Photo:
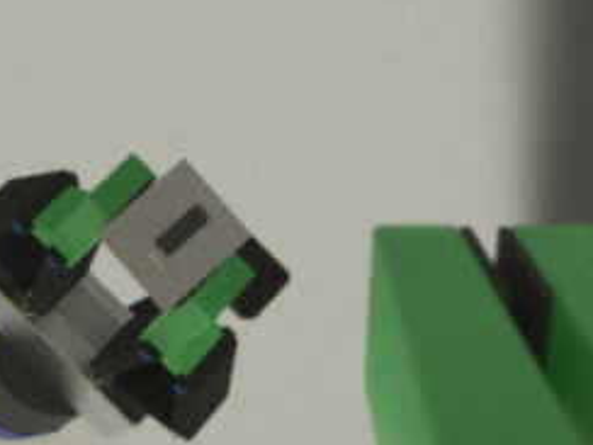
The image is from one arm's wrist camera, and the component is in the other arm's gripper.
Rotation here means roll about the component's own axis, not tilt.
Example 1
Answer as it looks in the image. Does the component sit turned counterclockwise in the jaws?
No
